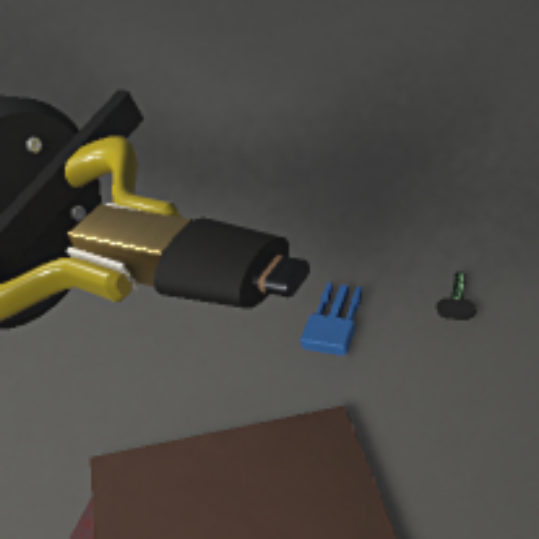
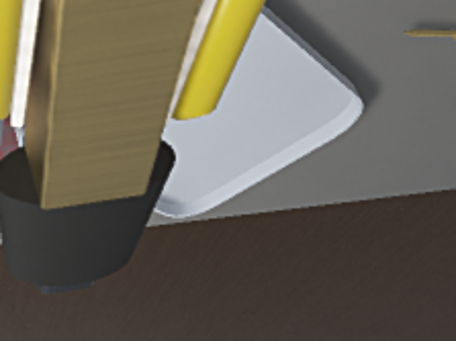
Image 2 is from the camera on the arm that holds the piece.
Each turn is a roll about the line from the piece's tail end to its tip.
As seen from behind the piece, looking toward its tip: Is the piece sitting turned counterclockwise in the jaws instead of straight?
yes
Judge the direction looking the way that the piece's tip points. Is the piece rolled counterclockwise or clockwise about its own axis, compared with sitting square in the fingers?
counterclockwise
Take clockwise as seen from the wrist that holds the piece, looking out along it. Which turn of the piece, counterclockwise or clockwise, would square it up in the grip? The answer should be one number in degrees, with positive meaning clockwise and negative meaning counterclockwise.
8
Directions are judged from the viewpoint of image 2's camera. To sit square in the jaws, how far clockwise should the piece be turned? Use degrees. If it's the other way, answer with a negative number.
8
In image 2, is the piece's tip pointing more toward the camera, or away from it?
away
